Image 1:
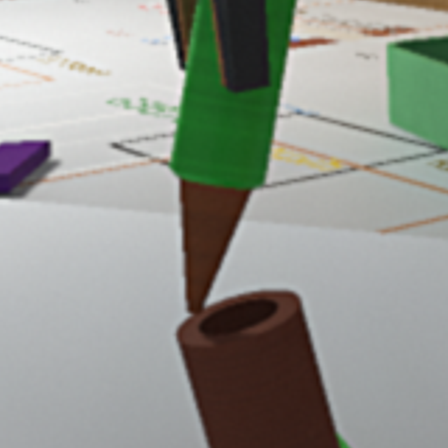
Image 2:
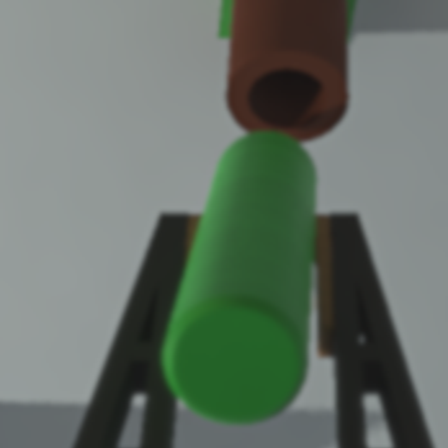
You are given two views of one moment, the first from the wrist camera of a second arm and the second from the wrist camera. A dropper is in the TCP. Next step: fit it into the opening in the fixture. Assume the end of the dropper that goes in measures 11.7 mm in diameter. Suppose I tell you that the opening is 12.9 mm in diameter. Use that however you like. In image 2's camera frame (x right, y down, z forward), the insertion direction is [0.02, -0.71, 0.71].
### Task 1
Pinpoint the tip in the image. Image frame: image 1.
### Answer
x=193, y=312
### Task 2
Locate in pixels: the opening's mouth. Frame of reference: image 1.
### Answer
x=238, y=316
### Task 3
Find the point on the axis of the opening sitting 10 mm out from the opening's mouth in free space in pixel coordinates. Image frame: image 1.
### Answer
x=221, y=257
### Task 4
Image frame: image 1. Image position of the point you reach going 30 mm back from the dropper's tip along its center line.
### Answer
x=226, y=121
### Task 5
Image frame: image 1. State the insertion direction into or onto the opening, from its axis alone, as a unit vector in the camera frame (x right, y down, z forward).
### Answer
[0.21, 0.95, 0.24]
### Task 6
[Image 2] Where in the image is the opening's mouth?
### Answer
x=287, y=99
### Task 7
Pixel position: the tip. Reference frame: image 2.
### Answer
x=273, y=137
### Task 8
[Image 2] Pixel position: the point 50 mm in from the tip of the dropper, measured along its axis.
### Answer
x=254, y=253
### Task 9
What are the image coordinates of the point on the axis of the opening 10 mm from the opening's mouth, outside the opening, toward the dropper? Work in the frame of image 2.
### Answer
x=286, y=142
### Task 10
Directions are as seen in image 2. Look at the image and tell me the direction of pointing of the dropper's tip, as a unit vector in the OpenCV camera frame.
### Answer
[0.04, -0.32, 0.95]
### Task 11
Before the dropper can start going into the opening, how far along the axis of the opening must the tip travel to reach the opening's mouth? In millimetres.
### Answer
2.5 mm
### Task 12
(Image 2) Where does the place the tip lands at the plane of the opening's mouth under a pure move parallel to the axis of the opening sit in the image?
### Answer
x=273, y=126
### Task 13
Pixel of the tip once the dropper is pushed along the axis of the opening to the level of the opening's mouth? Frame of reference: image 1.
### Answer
x=197, y=327
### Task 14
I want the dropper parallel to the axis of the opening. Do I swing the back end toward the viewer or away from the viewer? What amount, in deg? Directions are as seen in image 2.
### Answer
away, 26°
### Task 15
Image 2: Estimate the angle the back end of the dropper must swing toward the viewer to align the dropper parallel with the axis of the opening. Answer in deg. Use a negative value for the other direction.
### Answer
-26
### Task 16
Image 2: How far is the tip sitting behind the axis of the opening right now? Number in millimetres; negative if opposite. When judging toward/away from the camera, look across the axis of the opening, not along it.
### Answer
6.1
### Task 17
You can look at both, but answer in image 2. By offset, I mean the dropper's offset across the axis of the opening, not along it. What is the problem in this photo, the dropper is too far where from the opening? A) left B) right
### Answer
A
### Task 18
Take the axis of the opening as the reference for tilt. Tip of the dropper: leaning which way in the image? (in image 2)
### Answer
Right
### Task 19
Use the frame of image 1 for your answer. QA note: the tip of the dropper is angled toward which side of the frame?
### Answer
Left
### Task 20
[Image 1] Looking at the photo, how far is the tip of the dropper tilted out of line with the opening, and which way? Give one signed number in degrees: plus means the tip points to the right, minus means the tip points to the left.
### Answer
-25°
